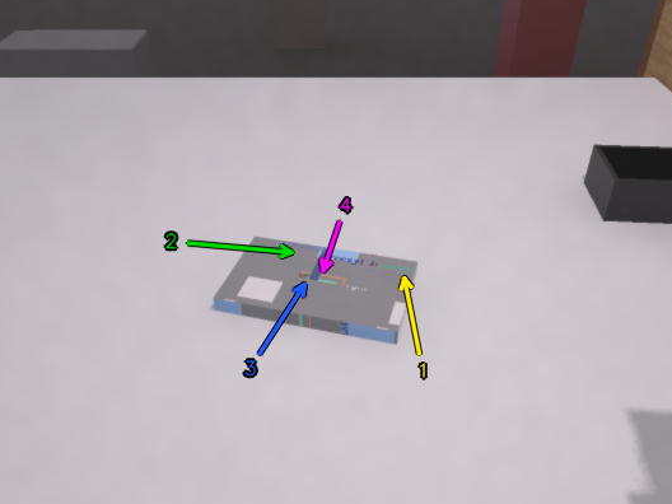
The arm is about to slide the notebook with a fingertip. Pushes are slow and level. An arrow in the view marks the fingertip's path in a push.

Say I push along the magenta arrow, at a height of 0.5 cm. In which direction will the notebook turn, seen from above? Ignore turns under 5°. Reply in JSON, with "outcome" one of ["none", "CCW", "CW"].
{"outcome": "none"}
